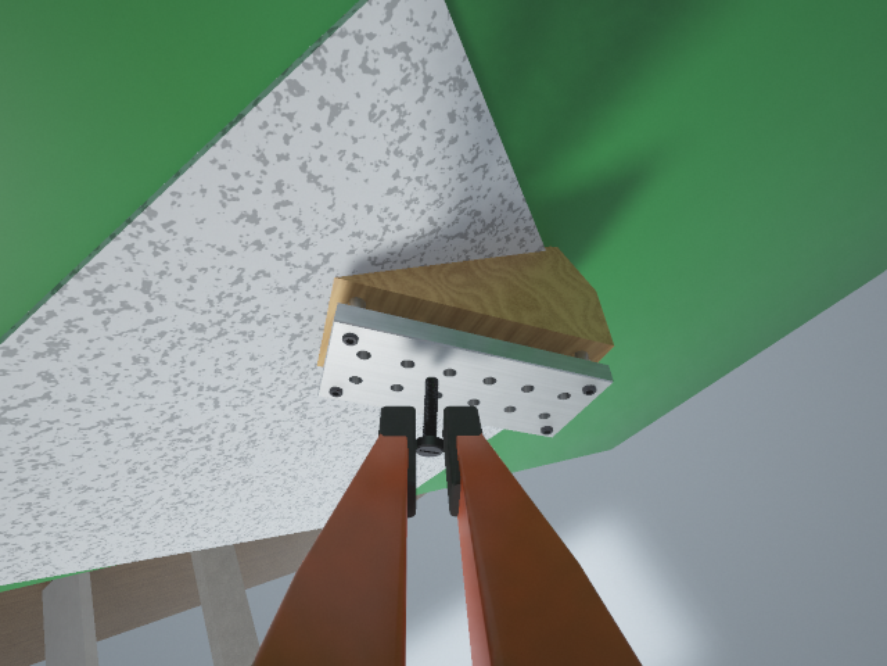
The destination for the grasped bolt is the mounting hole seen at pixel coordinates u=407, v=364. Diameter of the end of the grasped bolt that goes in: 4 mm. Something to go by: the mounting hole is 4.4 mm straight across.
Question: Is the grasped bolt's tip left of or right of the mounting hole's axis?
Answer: Right
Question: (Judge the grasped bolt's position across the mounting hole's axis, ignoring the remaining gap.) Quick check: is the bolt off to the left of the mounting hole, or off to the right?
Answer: It's off to the right.
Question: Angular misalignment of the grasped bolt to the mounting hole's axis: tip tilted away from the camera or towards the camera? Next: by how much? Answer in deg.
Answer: 3° towards
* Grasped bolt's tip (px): [431, 379]
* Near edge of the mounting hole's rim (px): [407, 359]
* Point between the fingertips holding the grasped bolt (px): [429, 421]
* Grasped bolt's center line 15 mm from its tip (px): [430, 426]
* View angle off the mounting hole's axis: 53°
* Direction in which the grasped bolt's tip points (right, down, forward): [0.01, -0.78, 0.63]
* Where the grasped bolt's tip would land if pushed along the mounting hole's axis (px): [432, 367]
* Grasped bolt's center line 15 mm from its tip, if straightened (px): [430, 425]
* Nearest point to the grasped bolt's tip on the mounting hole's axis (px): [406, 376]
